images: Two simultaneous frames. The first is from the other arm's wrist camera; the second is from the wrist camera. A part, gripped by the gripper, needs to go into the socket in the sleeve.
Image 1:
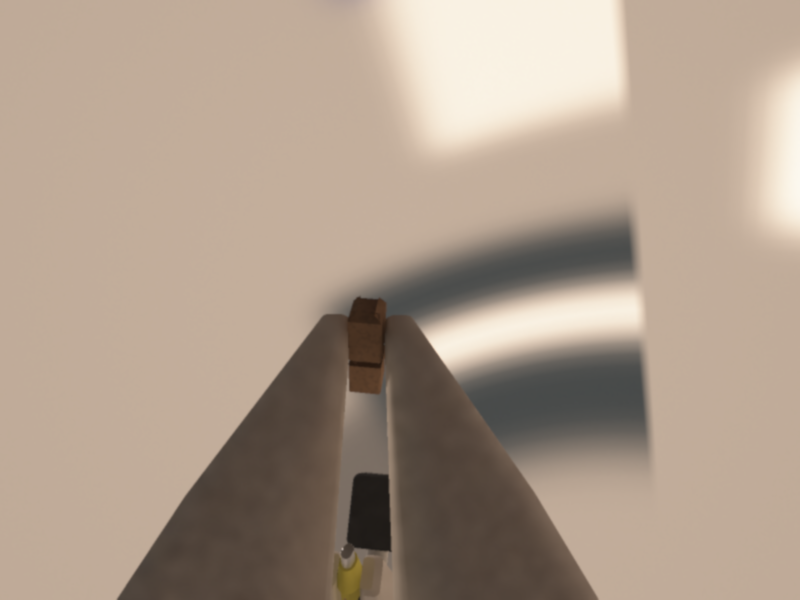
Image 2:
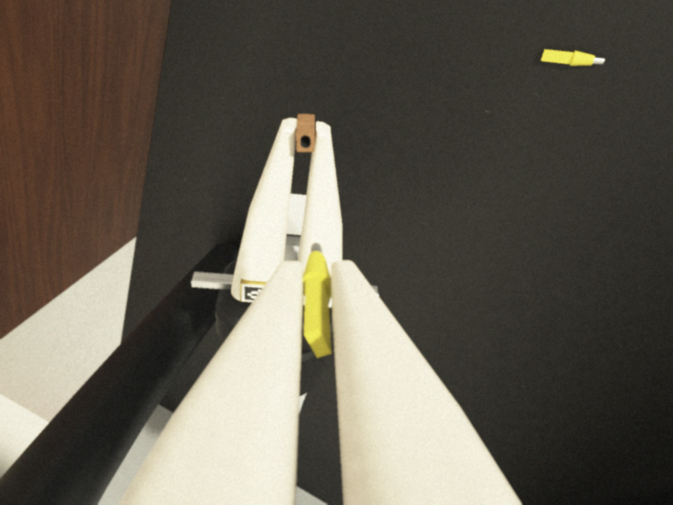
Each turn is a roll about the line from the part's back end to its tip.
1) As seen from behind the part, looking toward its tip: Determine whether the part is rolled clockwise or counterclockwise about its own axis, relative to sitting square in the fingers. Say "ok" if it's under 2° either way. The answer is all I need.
Counterclockwise

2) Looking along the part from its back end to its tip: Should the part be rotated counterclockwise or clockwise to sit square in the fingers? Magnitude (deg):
Clockwise, 22°
